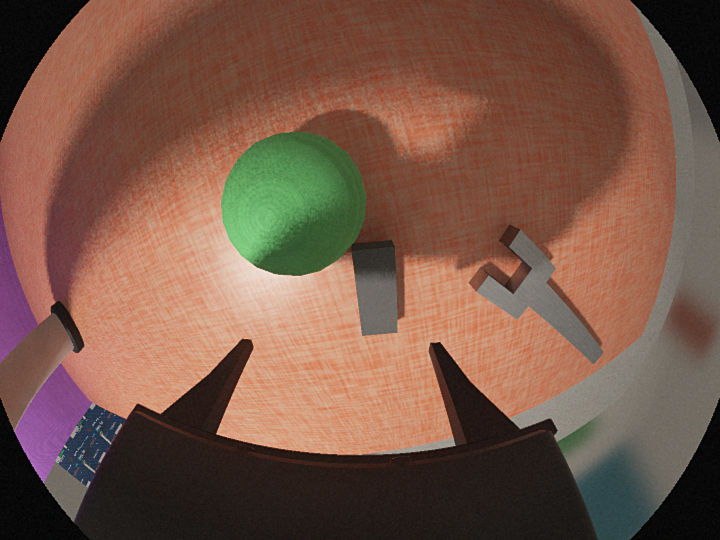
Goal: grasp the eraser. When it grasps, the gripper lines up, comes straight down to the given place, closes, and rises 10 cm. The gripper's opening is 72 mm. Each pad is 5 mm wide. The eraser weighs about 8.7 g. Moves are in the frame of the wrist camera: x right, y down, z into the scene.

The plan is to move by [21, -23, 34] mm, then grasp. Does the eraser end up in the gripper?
Yes.

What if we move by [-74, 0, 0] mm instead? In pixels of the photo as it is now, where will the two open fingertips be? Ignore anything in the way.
[142, 325] and [249, 342]

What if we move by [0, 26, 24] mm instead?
[276, 375] and [413, 378]

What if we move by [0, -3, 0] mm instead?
[252, 335] and [429, 338]

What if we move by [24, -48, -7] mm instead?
[302, 218] and [493, 223]

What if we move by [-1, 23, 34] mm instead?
[278, 364] and [407, 366]

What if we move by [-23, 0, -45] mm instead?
[134, 371] and [383, 414]

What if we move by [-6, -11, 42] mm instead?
[272, 302] and [398, 303]
